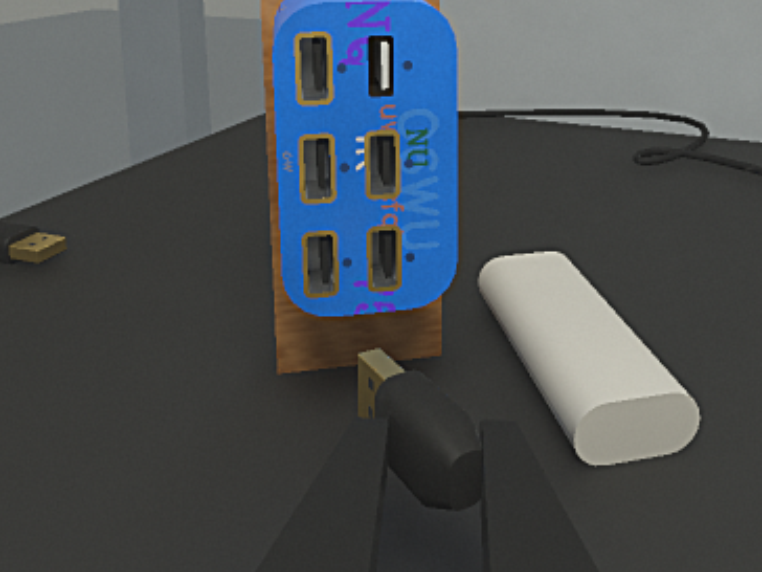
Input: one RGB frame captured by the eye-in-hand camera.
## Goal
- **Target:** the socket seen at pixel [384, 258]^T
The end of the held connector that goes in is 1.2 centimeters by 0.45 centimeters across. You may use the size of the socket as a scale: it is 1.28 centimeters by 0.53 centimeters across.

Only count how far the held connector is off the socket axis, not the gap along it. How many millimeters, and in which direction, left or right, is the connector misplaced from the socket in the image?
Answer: 8.4 mm, left
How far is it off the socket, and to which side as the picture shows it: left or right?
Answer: 8.4 mm to the left
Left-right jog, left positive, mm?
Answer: -8.4 mm
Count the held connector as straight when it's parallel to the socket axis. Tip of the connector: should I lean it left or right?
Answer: Right.
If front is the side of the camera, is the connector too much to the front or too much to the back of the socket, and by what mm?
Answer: Too much to the back, 9.4 mm.
